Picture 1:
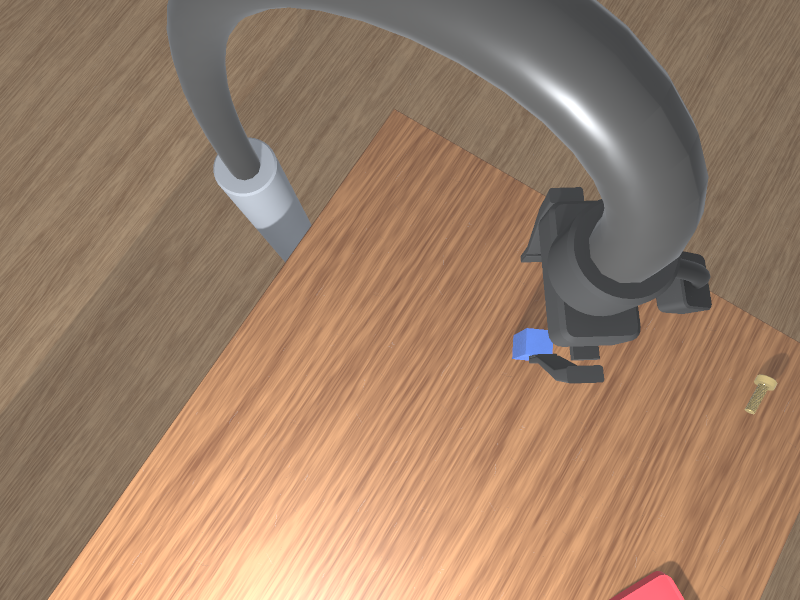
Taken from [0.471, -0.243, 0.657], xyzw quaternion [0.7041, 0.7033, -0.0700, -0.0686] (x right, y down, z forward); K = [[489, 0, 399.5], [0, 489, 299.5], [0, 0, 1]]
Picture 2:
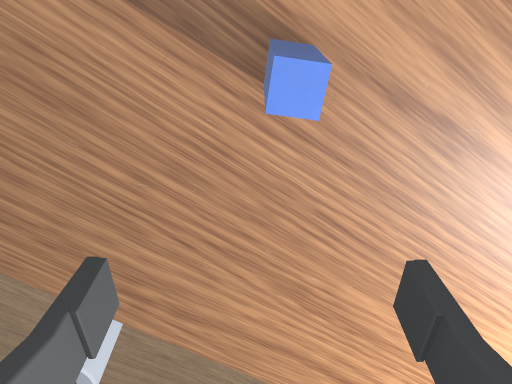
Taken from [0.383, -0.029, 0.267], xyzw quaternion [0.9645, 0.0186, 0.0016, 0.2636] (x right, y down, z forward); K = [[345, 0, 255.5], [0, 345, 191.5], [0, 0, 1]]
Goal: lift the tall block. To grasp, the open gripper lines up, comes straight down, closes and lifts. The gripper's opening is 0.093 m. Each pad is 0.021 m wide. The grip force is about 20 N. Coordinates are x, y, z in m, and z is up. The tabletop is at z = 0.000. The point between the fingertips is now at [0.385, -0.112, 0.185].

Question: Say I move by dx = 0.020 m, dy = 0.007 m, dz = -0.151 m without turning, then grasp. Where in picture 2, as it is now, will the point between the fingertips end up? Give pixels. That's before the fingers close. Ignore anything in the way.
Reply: [286, 116]

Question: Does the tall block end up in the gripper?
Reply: No.

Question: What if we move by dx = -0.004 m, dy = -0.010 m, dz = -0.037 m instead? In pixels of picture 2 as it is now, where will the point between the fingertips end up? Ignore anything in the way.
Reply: [247, 234]

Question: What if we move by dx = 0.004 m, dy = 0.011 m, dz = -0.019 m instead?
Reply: [268, 221]

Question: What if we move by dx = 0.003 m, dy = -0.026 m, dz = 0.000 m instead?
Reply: [263, 334]

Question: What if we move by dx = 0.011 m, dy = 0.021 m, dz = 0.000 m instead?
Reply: [297, 231]

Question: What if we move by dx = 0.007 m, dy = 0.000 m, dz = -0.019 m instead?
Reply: [274, 245]

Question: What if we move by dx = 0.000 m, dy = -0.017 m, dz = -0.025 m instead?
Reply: [255, 268]

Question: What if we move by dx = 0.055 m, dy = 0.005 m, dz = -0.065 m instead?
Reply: [371, 180]

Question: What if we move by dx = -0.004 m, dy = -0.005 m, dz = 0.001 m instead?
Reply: [244, 295]
